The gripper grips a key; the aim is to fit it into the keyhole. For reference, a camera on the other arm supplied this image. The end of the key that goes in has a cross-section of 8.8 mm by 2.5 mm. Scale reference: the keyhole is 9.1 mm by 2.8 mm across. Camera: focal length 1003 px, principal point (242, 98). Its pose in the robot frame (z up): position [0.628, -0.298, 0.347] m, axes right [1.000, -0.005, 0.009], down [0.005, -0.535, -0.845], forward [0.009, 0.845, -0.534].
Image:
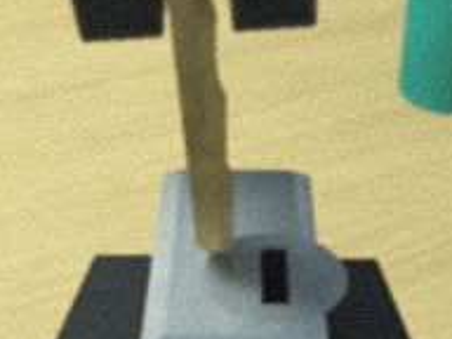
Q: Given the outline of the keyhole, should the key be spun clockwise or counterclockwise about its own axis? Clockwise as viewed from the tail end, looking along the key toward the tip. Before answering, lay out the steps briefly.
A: Across its tip, its midline runs from (208, 245) to (231, 246)
Matched to the keyhole, that would run from (208, 246) to (232, 244)
So it's rolled about 10° clockwise
Answer: Counterclockwise
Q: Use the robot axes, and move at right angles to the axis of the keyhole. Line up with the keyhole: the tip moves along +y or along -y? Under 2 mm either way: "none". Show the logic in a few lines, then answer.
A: Move right ≈ 5.7 mm, along [1.00, -0.02, -0.01]
Move farther from the camera ≈ -4.2 mm, along [0.02, 1.00, -0.07]
y: 5.7 × -0.02 + -4.2 × 1.0 = -4.3 mm
Answer: -y
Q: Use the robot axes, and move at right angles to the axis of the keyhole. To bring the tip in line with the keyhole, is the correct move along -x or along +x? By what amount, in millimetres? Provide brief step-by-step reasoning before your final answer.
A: Move right ≈ 5.7 mm, along [1.00, -0.02, -0.01]
Move farther from the camera ≈ -4.2 mm, along [0.02, 1.00, -0.07]
x: 5.7 × 1.0 + -4.2 × 0.02 = 5.6 mm
Answer: +x, 5.6 mm
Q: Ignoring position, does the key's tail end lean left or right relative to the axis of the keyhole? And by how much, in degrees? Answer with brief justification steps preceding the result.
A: Tip at (220, 245)
20 mm back along its center line: (201, 75)
If it were straight, that would be at (221, 77)
The difference has a component of 19.5 px left
At about 10.38 px/mm, that's 19.5 / 10.38 = 1.9 mm
Its tail end leans asin(1.9 / 20) = 5° that way, so its tip points right
Answer: Left, 5 degrees
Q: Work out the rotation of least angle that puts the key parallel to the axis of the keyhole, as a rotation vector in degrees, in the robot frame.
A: [1, 5, 0]
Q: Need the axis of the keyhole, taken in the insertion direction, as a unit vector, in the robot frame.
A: [-0.01, -0.07, -1.00]
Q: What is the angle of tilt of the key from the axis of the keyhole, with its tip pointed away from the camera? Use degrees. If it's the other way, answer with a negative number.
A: -1
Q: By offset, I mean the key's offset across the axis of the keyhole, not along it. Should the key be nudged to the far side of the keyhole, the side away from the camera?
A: No
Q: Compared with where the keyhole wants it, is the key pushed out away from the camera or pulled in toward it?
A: Pushed out
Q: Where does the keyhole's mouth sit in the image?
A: (274, 275)
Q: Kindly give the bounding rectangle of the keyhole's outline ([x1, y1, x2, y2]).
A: [260, 248, 290, 305]
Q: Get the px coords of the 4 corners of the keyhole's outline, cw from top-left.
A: (260, 248), (286, 248), (290, 305), (261, 304)
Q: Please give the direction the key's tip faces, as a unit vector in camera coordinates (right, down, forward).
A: [0.08, 0.89, 0.46]
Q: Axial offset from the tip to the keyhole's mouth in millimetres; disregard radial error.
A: 0.5 mm
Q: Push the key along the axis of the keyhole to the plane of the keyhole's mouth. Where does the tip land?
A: (220, 249)
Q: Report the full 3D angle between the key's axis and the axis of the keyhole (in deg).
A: 5 degrees
